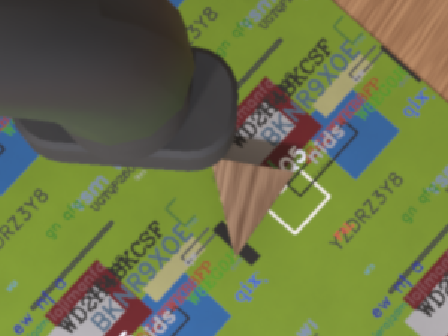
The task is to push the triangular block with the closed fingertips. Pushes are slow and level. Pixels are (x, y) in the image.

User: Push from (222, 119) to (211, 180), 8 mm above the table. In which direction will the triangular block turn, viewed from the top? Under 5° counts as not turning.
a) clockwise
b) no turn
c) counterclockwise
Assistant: c
